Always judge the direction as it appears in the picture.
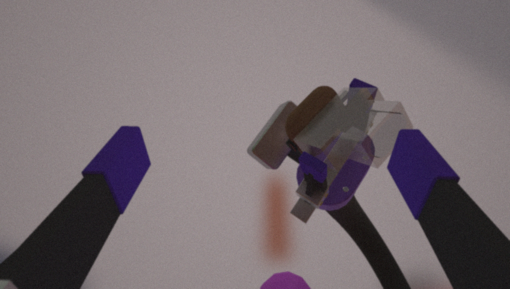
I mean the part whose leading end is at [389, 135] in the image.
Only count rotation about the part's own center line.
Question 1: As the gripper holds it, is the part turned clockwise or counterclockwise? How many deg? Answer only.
6.9° clockwise
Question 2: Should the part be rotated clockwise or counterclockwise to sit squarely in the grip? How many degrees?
6.9° counterclockwise
